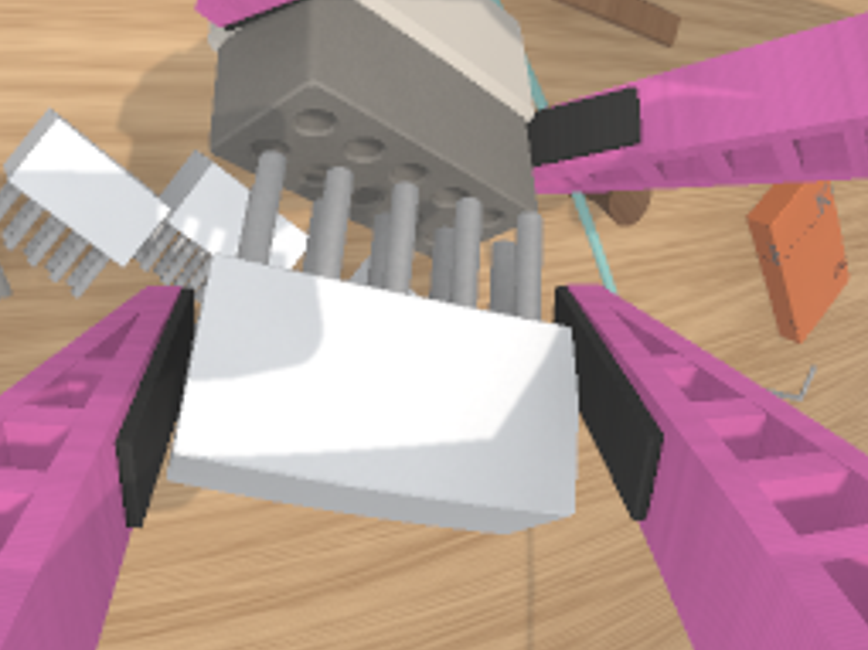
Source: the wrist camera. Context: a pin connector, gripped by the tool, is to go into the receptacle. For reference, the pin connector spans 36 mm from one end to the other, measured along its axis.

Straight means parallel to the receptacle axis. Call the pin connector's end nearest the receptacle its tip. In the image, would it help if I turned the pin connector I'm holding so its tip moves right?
No

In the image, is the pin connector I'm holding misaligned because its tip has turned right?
Yes

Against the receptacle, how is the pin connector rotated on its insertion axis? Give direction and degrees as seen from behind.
Anticlockwise 31°

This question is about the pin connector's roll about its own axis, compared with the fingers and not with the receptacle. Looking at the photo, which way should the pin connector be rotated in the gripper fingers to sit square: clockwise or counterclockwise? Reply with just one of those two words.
counterclockwise

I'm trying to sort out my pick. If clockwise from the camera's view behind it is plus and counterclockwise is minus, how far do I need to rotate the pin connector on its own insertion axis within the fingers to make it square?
-13°

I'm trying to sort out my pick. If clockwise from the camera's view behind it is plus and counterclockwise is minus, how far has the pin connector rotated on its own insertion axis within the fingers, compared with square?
13°

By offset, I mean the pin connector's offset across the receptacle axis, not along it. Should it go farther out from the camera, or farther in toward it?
Farther out from the camera, 2.9 mm.

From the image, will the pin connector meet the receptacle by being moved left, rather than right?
Yes

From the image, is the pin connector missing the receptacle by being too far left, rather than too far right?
No

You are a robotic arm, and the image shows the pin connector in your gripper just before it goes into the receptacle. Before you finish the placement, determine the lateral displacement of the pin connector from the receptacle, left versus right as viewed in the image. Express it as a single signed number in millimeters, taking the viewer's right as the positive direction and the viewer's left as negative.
+1.2 mm
